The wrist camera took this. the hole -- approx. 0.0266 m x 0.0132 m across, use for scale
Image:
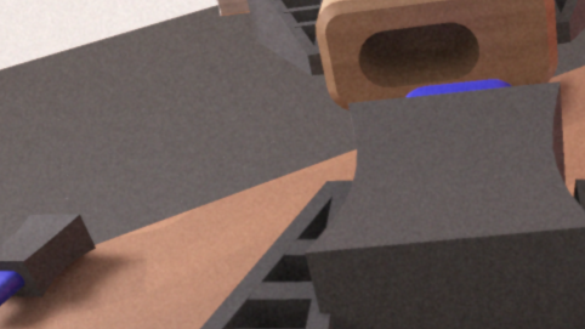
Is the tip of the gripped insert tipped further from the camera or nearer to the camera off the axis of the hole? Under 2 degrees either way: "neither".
neither

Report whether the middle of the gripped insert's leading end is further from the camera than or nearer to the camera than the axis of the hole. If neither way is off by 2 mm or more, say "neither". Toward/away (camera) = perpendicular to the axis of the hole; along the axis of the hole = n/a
Further

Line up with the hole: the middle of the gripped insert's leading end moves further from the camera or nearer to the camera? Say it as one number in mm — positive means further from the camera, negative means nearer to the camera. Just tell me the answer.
-3.3

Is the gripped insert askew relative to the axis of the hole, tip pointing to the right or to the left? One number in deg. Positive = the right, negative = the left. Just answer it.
3

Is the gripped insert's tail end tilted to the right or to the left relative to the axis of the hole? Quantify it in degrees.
Left, 3 degrees

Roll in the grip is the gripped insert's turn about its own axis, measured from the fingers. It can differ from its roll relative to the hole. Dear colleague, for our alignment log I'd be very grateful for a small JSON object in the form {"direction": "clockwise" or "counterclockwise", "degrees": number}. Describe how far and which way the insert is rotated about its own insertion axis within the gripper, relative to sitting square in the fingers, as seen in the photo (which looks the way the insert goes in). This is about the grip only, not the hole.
{"direction": "counterclockwise", "degrees": 6}

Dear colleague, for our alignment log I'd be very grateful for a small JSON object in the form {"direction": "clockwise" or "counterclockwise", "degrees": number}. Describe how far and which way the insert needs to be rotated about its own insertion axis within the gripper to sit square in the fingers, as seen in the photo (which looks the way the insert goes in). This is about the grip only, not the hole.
{"direction": "clockwise", "degrees": 6}

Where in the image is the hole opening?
[419, 55]

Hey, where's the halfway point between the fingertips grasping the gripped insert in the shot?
[464, 190]

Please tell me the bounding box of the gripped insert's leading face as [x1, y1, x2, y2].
[404, 79, 517, 130]

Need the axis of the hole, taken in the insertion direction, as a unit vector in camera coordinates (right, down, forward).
[-0.05, -0.49, 0.87]

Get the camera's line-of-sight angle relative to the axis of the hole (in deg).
19 degrees

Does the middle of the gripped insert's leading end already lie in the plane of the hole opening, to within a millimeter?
No

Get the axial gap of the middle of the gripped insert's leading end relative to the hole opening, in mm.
22.4 mm

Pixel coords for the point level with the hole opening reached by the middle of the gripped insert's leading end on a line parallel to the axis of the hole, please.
[455, 66]

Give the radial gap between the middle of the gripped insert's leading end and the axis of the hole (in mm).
8.4 mm
